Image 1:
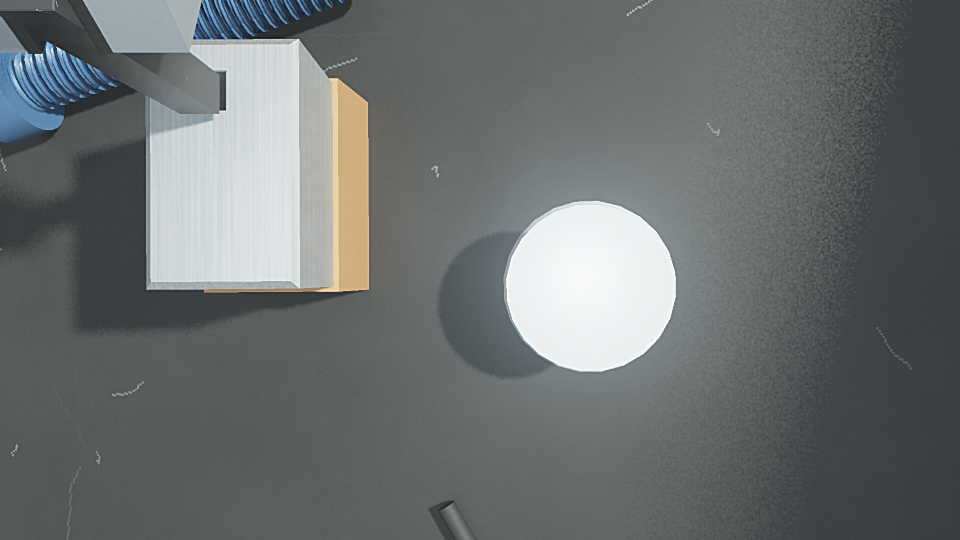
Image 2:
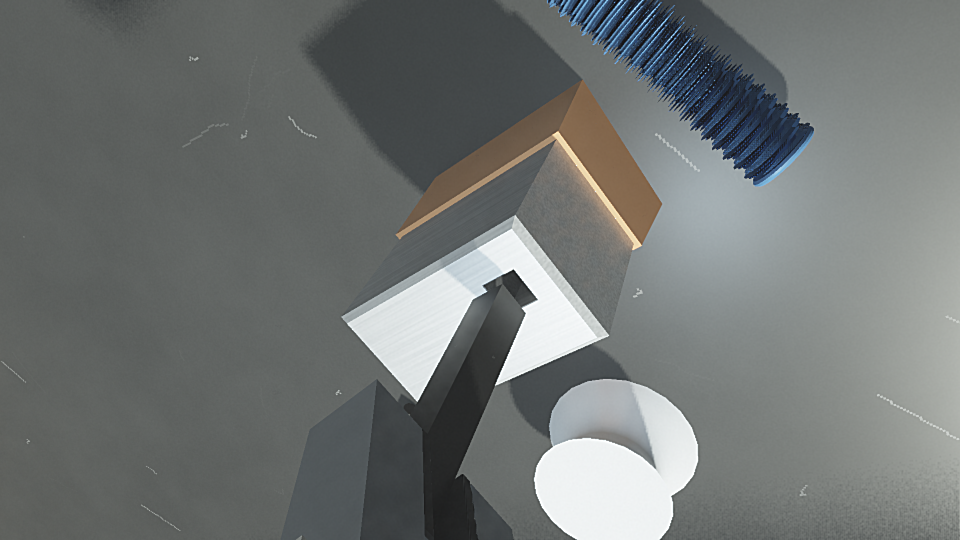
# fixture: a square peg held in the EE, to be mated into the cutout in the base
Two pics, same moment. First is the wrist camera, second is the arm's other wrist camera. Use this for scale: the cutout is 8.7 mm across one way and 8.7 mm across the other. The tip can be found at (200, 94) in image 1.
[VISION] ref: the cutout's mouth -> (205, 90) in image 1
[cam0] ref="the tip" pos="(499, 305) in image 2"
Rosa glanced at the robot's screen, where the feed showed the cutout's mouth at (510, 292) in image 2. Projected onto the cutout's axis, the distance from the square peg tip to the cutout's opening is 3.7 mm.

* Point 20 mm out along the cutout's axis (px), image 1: (169, 66)
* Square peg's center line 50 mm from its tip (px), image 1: (82, 18)
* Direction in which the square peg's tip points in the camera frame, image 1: [0.00, 0.01, 1.00]
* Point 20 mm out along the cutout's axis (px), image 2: (483, 348)
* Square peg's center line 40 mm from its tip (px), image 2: (436, 435)
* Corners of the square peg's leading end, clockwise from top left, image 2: (473, 298), (502, 283), (526, 312), (496, 327)
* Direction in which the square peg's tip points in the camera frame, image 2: [0.29, -0.53, 0.80]
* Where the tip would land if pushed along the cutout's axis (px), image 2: (504, 296)
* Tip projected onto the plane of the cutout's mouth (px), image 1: (206, 98)
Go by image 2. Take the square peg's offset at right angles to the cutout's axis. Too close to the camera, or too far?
Too far.
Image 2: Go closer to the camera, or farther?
Closer.
